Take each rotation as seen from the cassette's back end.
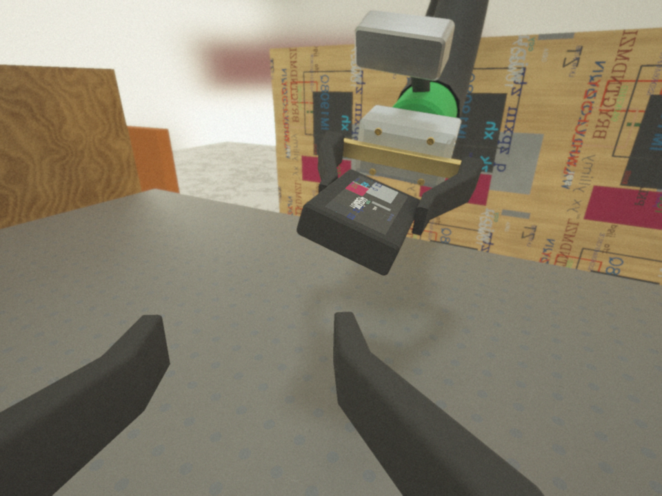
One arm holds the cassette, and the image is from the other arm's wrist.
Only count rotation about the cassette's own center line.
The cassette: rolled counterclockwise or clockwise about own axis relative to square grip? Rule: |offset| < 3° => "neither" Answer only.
counterclockwise
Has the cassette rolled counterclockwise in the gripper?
yes
